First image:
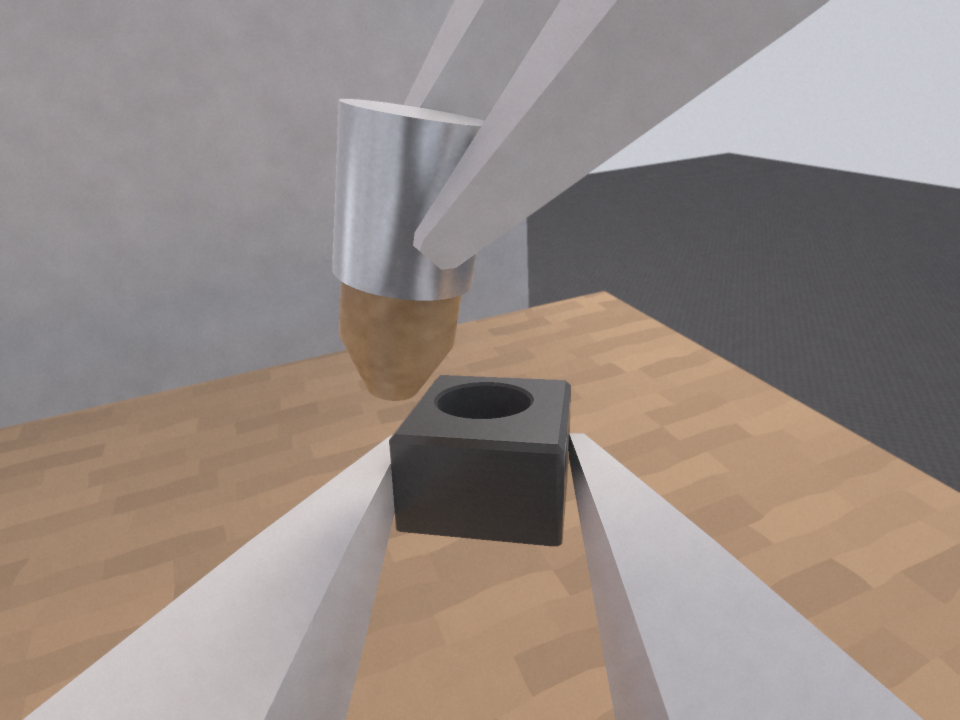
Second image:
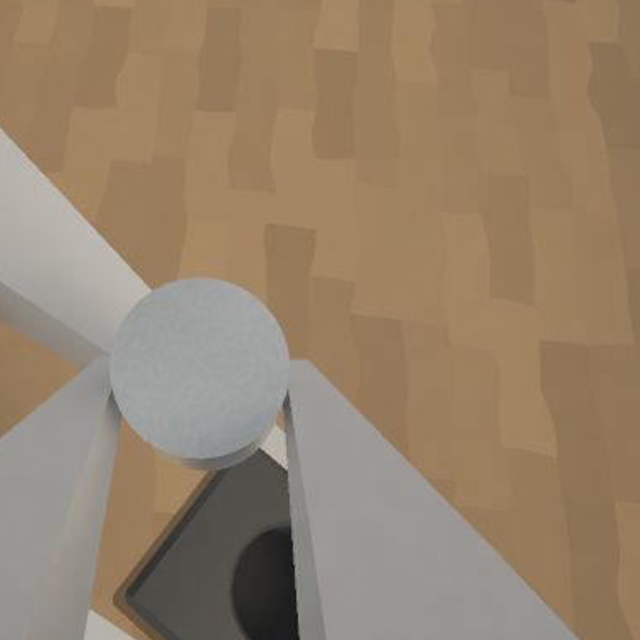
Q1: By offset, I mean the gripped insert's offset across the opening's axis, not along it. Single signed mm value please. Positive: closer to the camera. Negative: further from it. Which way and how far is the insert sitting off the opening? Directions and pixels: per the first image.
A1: 28.5
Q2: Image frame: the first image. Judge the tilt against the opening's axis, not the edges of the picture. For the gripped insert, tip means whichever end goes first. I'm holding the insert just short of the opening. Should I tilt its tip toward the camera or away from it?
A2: Toward the camera.
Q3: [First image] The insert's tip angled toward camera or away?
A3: away
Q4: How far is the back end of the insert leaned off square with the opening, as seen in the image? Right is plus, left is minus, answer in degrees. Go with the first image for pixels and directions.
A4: 9.4°
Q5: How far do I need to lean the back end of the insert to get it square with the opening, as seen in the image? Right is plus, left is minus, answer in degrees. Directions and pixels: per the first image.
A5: -9.4°
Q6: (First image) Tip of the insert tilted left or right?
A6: Left
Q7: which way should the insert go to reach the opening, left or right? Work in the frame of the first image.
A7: right
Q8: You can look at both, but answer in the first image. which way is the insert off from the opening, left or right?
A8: left
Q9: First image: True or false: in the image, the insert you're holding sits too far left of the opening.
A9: True
